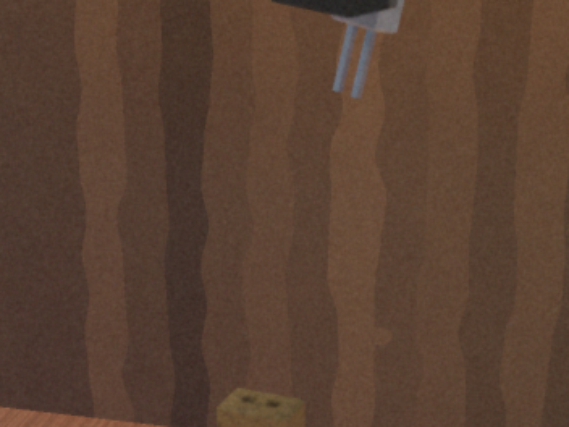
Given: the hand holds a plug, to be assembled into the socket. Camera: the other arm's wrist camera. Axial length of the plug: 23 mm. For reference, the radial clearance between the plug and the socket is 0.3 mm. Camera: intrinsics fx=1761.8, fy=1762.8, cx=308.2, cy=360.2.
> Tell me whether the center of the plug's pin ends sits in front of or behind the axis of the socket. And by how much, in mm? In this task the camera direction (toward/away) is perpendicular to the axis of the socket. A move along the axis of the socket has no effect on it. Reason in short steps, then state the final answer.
Tip at (346, 94), socket at (260, 401)
Gap along the axis ≈ 24.7 mm
Pushed straight in, it lands at (341, 318)
Its miss has a component of 84.2 px away from the viewer
Scale that way ≈ 3.86 px/mm
Offset = 84.2 / 3.86 = 21.8 mm
Answer: 21.8 mm behind

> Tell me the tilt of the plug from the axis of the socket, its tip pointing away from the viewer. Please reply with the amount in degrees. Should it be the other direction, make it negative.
-8

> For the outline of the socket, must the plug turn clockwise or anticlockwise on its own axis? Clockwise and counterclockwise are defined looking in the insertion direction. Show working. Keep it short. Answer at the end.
Across its tip, its midline runs from (334, 90) to (358, 98)
Matched to the socket, that would run from (331, 90) to (361, 98)
So it's rolled about 22° clockwise
Answer: Anticlockwise

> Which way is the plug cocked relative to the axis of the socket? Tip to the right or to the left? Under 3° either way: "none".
Left

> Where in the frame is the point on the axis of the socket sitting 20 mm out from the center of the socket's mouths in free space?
(261, 203)

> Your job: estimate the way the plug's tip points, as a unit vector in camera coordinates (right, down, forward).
[-0.23, 0.94, 0.26]

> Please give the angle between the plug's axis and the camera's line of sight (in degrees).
84
